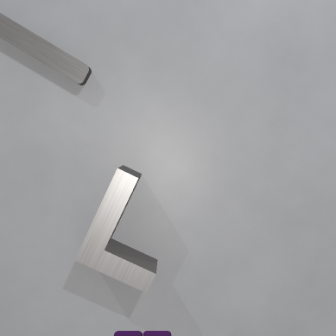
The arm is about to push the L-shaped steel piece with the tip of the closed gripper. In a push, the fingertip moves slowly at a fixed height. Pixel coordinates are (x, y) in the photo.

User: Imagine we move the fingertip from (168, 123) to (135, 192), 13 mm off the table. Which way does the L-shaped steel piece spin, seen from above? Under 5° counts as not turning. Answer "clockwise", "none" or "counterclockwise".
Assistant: none
